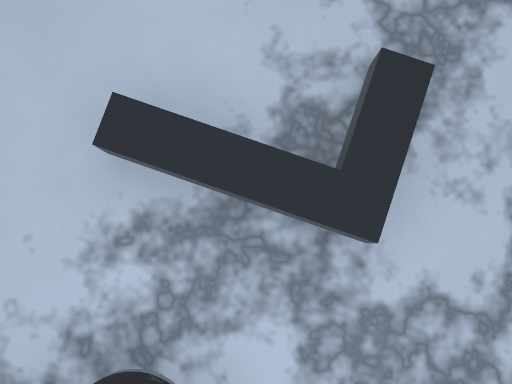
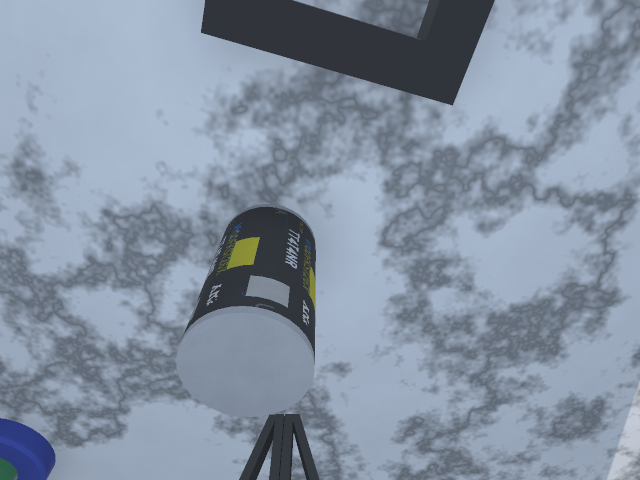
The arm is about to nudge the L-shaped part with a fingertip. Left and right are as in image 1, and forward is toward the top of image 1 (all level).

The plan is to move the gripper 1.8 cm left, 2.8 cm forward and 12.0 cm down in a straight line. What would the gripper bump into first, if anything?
Nothing
